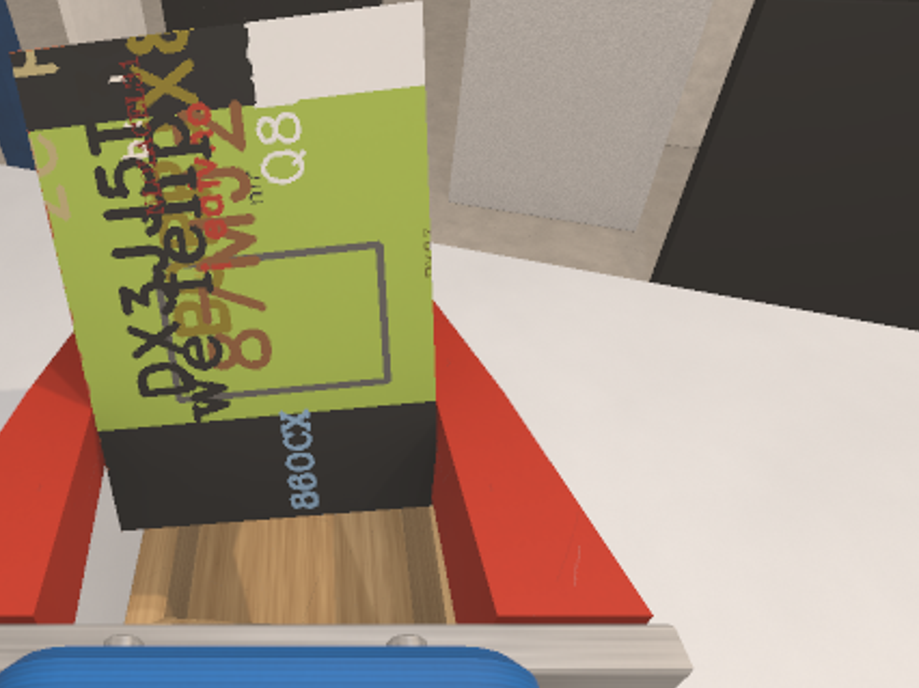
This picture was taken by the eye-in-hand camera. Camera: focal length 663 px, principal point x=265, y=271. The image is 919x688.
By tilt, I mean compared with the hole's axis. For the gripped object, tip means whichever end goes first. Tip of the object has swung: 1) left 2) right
2

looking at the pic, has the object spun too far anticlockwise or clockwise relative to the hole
anticlockwise

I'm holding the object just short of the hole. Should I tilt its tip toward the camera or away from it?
Away from the camera.

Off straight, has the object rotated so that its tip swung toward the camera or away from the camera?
Toward the camera

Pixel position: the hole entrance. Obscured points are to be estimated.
x=306, y=493

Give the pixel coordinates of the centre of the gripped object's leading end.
x=278, y=429

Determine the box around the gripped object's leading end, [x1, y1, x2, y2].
[121, 356, 439, 531]

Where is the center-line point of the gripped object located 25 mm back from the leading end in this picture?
x=265, y=328

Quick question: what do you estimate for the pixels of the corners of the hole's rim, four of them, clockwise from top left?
x=200, y=392, x=415, y=402, x=450, y=630, x=162, y=613

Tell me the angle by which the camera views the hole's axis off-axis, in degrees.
32

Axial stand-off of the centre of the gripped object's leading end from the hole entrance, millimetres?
25.7 mm

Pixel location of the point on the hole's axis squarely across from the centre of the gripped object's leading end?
x=310, y=430

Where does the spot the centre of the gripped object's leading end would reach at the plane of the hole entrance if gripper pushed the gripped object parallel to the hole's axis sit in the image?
x=277, y=492
